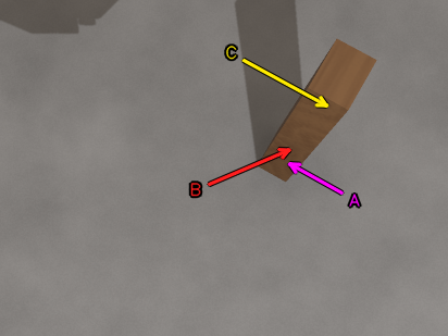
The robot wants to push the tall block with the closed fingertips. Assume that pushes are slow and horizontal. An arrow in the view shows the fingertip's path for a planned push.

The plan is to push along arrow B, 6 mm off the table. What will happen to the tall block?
It slides along with almost no turn.
